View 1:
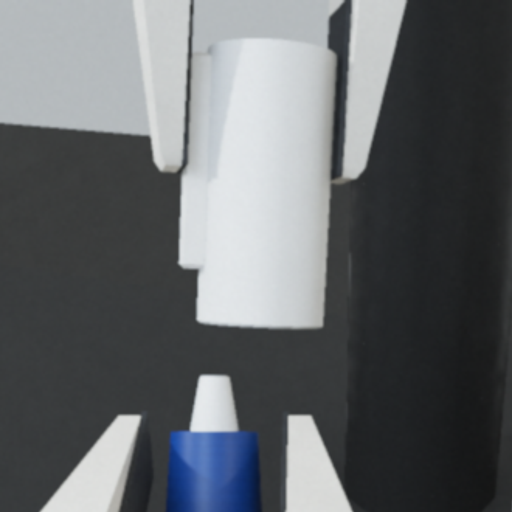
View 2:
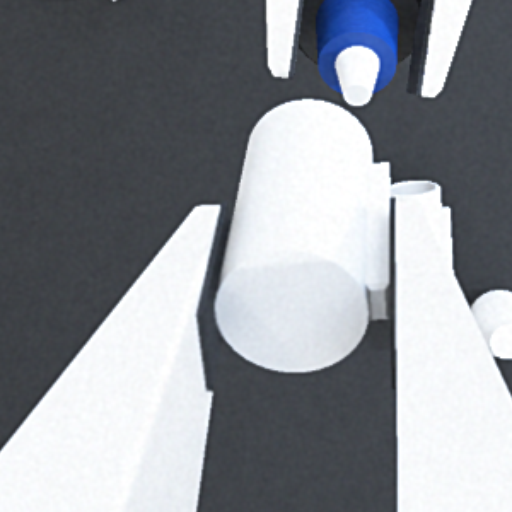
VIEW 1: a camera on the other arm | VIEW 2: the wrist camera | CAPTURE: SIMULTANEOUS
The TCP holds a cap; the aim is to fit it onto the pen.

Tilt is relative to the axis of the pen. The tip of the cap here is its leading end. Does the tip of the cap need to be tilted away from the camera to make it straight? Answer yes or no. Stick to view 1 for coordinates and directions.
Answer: no

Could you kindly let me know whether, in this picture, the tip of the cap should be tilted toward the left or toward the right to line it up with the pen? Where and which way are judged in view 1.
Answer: The tip should be tilted toward the right.

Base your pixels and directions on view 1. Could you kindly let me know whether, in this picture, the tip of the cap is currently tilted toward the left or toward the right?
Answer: The tip is tilted toward the left.

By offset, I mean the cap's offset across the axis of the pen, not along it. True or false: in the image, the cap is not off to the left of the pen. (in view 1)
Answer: True

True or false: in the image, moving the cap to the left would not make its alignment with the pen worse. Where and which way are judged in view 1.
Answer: True

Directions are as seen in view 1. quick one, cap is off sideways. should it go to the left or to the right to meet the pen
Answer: to the left

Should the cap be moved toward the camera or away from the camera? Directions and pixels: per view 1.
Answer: toward the camera
